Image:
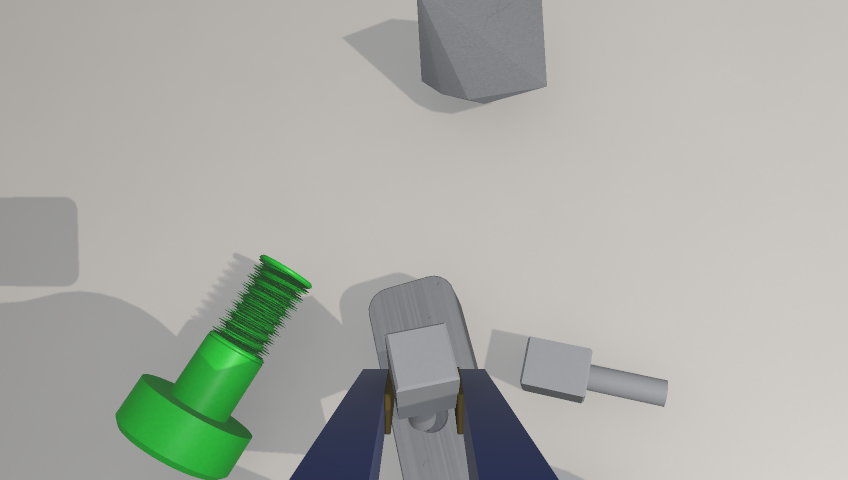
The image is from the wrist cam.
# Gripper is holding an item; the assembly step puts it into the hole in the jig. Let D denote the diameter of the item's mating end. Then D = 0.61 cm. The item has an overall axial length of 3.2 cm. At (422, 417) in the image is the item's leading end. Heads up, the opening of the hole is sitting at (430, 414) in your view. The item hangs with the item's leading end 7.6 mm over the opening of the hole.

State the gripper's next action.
Swing the item's rear end 10 degrees to the left and 13 degrees toward the bottom of the picture, pivoting on its tip. Shift the item 0.6 mm to the right and 1.3 mm toward the top of the picture. Then slide it straight in.
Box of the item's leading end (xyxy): [408, 403, 435, 430]
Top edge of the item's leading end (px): (422, 403)
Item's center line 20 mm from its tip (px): (421, 381)
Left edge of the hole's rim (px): (415, 415)
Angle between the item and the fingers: 42 degrees
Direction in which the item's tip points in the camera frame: [0.00, 0.56, 0.83]
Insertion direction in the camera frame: [0.18, 0.36, 0.91]
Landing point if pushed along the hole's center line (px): (428, 420)
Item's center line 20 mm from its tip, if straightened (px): (402, 405)
